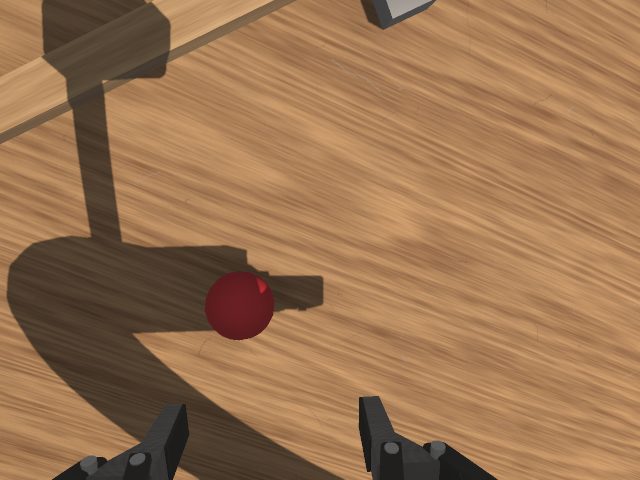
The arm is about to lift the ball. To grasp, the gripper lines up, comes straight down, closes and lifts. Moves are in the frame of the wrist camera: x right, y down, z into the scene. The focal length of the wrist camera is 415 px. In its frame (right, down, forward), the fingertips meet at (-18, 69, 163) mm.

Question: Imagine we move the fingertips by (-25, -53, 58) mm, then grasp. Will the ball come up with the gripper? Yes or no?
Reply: No

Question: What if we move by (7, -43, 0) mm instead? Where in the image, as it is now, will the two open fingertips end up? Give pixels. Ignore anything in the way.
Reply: (206, 310) and (377, 304)
